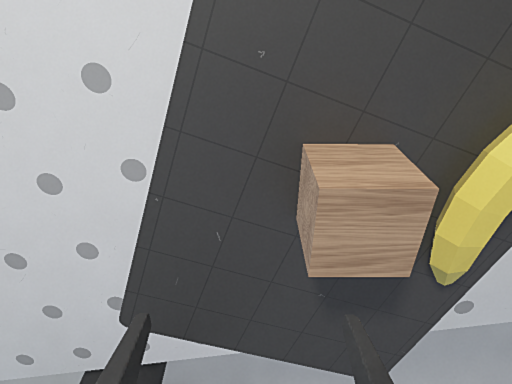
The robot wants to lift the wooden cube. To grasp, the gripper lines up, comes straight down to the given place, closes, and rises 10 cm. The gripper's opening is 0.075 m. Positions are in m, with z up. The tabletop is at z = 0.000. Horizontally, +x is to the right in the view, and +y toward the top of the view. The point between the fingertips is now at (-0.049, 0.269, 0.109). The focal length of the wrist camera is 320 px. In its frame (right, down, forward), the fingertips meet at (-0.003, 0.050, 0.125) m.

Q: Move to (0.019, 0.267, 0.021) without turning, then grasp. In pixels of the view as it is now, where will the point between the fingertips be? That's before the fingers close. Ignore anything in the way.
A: (357, 203)

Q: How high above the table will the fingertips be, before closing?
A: 0.021 m

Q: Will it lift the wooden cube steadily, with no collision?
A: Yes.
